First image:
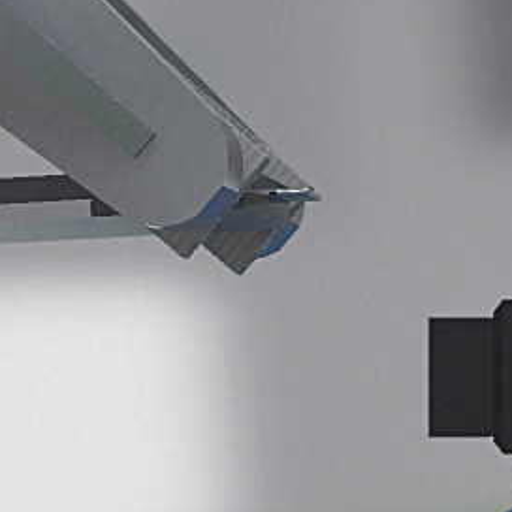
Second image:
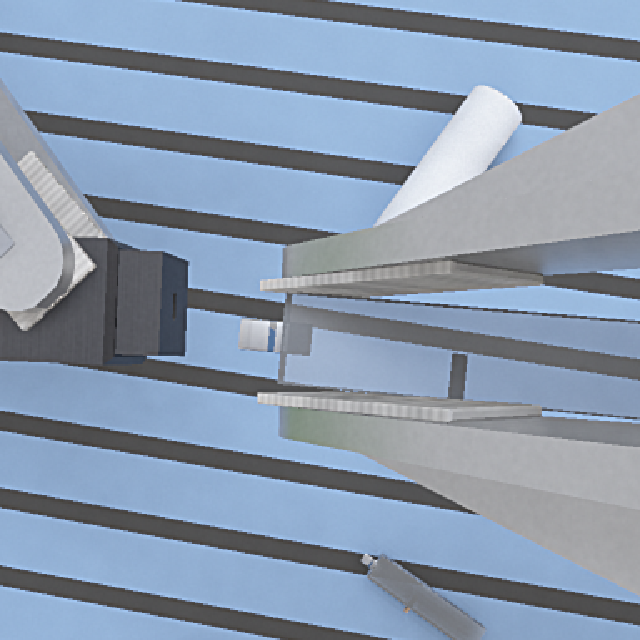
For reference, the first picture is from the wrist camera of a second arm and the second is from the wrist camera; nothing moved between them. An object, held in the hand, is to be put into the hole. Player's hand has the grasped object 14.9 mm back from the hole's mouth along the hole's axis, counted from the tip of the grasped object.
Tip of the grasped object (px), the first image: [314, 194]
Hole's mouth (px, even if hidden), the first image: [444, 378]
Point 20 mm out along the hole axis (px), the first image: [251, 379]
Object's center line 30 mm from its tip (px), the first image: [51, 209]
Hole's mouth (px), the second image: [174, 306]
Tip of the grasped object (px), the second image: [240, 333]
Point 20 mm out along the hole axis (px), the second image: [312, 310]
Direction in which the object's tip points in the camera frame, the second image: [-0.99, -0.09, 0.12]
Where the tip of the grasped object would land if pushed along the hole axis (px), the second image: [116, 329]
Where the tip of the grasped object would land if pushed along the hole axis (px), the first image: [452, 194]
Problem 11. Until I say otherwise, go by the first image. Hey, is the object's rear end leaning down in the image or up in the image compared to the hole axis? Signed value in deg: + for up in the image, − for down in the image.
-2
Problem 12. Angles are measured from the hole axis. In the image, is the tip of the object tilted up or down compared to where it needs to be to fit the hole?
up
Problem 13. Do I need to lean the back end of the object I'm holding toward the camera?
Yes.
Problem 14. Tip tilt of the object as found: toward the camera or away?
As found, the tip is tilted 3° toward the camera.
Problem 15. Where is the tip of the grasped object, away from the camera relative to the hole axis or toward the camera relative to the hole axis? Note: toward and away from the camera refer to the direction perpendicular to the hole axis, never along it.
Away
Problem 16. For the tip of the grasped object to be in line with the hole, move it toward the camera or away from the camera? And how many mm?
Toward, 6.6 mm
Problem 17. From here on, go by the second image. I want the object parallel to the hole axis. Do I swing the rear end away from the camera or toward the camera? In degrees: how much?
Toward, 2°
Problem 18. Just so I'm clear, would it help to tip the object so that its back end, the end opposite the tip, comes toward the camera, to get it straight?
Yes
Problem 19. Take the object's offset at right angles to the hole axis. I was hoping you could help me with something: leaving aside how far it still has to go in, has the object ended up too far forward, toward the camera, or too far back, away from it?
forward
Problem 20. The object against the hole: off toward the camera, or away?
toward the camera
